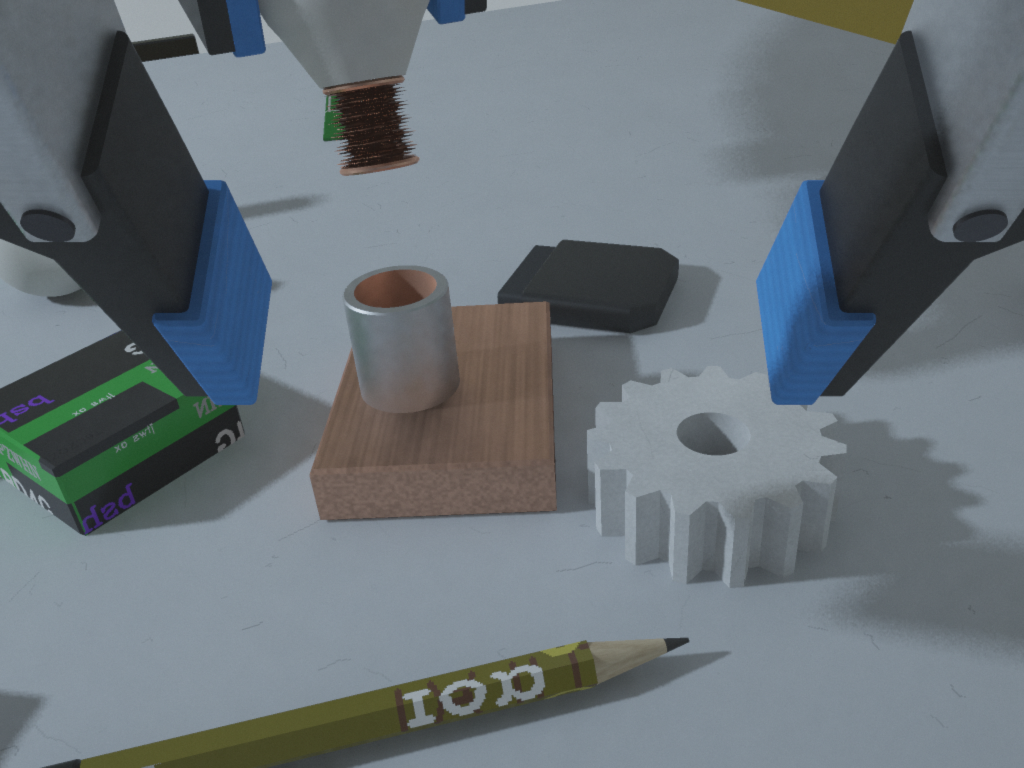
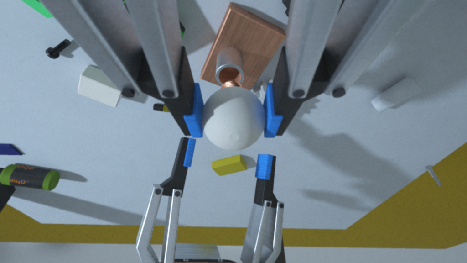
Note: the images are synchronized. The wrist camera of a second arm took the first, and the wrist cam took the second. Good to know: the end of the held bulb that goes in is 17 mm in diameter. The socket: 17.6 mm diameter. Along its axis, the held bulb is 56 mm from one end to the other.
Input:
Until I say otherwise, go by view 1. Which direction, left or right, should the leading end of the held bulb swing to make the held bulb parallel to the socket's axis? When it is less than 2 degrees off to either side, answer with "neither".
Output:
Left
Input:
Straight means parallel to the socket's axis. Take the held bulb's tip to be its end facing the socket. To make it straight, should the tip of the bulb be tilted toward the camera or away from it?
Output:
The tip should be tilted 15° away from the camera.
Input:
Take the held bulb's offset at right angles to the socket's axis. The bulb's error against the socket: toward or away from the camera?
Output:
Away
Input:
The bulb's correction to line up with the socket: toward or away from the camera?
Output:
Toward
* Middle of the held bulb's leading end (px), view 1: (380, 168)
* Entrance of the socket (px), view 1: (395, 287)
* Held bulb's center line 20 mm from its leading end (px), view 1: (359, 65)
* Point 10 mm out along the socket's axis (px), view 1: (388, 244)
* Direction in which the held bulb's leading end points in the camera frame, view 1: [0.15, 0.94, 0.31]
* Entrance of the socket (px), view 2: (229, 76)
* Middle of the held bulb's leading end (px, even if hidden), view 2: (232, 90)
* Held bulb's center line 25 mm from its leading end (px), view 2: (233, 107)
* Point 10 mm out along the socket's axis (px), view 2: (229, 84)
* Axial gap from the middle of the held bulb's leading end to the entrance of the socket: 24.2 mm
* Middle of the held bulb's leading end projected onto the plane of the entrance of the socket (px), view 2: (232, 70)
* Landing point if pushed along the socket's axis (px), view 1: (396, 275)
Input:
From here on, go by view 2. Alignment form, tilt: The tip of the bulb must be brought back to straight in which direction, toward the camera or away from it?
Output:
The tip must be brought back 15° toward the camera.
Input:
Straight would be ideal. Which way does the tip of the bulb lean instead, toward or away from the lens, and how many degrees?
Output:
Away from the lens, 15°
